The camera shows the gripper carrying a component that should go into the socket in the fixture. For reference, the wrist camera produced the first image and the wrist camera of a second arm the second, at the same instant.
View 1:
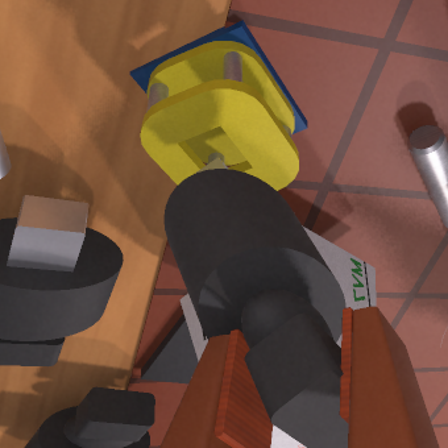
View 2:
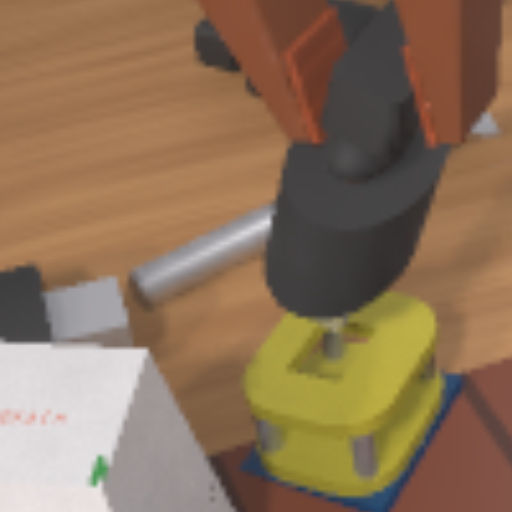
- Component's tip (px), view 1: (215, 190)
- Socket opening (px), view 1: (216, 156)
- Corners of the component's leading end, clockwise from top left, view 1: (177, 185), (217, 157), (250, 194), (212, 221)
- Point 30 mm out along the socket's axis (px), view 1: (214, 247)
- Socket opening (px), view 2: (331, 348)
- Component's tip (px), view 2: (330, 293)
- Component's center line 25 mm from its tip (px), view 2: (352, 210)
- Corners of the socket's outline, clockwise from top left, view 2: (324, 316), (376, 327), (339, 382), (285, 369)
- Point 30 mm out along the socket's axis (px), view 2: (312, 233)
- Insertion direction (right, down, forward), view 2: [0.14, 0.69, 0.71]
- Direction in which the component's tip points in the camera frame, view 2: [-0.16, 0.54, 0.82]
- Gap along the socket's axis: 13.8 mm
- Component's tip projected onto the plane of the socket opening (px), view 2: (338, 344)
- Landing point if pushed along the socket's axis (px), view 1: (216, 151)
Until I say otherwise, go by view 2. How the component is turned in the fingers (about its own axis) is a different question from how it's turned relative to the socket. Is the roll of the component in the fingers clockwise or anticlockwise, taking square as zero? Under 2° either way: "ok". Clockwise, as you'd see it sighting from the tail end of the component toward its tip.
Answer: ok
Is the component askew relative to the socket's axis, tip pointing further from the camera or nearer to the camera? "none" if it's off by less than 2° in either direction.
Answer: Further
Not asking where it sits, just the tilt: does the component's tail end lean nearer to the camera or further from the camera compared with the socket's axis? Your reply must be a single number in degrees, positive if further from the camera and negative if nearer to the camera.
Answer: -13
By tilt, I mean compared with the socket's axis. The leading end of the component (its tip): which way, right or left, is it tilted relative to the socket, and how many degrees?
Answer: Left, 16°
